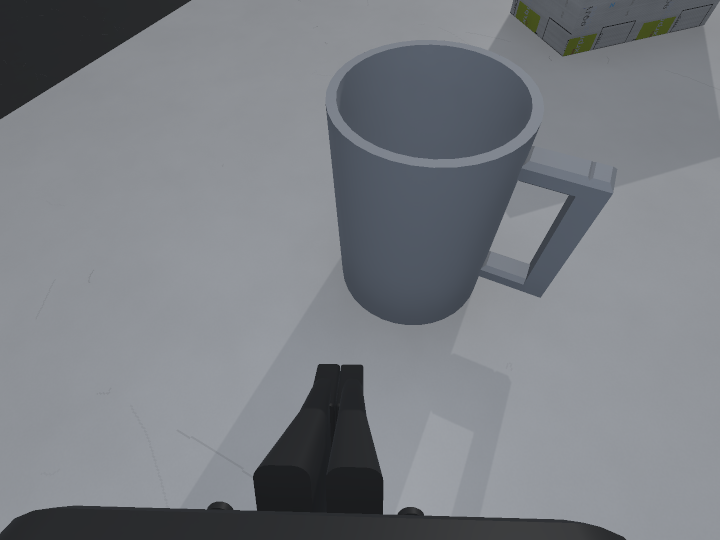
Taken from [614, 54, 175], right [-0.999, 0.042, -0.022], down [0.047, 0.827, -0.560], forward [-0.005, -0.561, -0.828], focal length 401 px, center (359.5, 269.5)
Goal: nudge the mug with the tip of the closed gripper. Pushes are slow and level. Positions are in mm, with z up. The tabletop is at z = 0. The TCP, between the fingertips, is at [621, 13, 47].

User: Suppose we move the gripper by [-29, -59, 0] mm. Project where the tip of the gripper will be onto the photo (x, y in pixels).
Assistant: [409, 240]

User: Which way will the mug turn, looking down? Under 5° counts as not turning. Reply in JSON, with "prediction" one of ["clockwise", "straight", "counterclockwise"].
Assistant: {"prediction": "straight"}
